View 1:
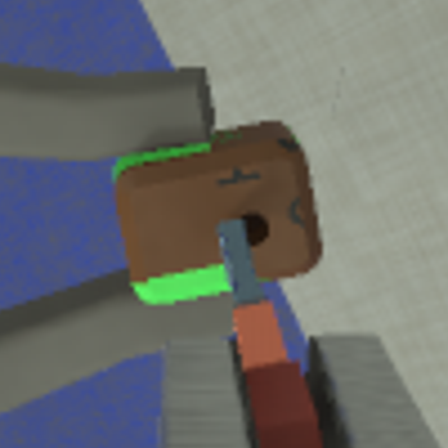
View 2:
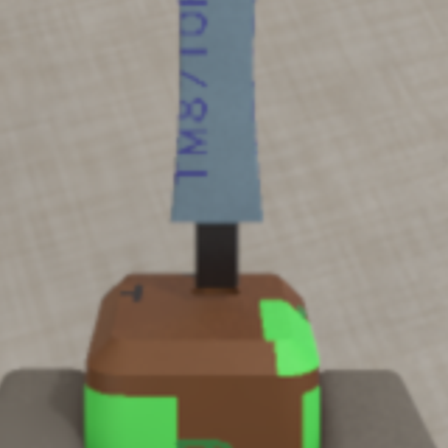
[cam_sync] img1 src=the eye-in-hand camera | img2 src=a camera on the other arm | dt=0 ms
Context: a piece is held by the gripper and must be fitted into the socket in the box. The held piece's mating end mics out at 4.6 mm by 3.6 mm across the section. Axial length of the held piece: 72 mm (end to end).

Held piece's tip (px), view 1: (231,237)
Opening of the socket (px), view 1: (252,229)
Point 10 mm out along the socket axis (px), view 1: (258,249)
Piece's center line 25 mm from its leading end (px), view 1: (246,293)
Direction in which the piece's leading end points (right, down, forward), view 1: [0.03, -0.05, 1.00]
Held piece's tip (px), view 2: (216,285)
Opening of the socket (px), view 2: (215,291)
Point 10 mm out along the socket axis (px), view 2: (215,197)
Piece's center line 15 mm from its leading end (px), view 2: (216,140)
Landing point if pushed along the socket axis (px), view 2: (216,300)
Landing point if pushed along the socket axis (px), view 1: (230,234)

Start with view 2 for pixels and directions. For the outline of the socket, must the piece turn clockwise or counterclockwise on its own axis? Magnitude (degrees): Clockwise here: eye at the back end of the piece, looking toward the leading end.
Hard to tell from this view: somewhere between 24.0° clockwise and 5.0° counterclockwise. I'd look again from closer, or from another side.

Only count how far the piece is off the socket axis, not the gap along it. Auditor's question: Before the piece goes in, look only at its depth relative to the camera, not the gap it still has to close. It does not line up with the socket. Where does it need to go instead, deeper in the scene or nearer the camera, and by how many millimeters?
Deeper in the scene, 3.3 mm

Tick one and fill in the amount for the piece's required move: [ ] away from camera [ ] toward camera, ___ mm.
Away from camera, 3.3 mm
